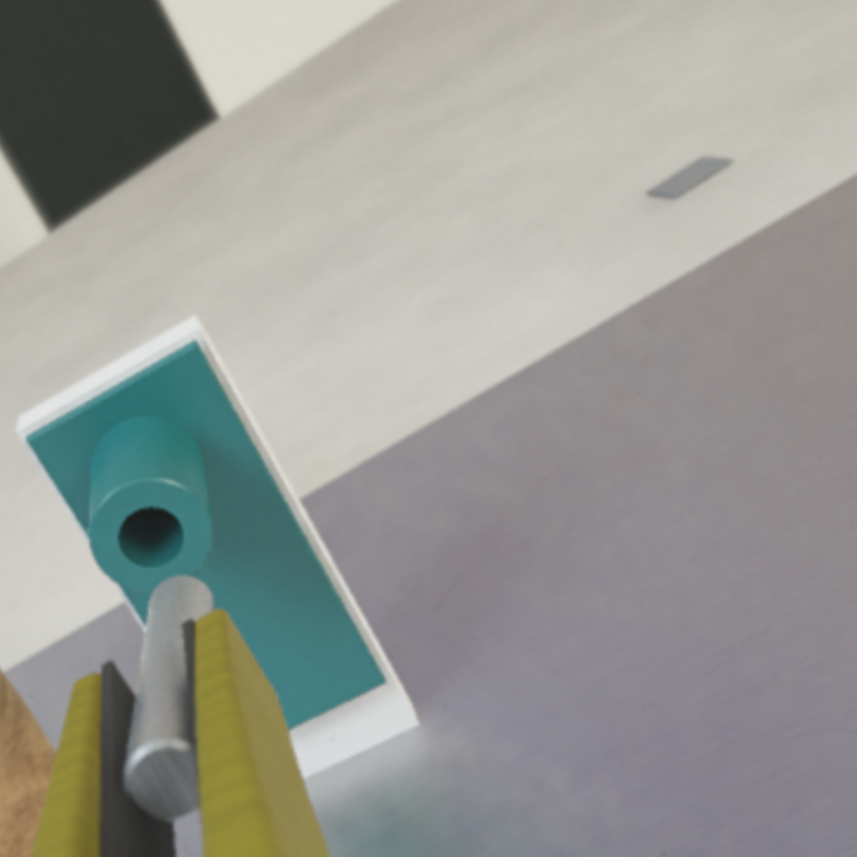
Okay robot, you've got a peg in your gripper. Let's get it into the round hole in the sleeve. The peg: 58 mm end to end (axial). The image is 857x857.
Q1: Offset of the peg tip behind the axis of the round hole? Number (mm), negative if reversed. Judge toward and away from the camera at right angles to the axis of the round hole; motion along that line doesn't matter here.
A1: -2.3
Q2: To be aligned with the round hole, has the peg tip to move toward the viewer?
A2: No
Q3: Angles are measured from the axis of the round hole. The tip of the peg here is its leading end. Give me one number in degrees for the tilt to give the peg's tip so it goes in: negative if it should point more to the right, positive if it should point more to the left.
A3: +3°
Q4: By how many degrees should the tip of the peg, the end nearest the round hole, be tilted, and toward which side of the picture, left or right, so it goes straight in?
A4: 3° to the left
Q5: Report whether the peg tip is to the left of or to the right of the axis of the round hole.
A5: Right
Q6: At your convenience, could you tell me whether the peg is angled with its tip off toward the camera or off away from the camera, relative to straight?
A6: Away
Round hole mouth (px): (151, 537)
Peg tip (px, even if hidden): (181, 605)
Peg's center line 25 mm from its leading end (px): (177, 668)
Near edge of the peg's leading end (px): (180, 578)
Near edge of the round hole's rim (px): (148, 506)
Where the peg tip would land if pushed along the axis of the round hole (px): (173, 521)
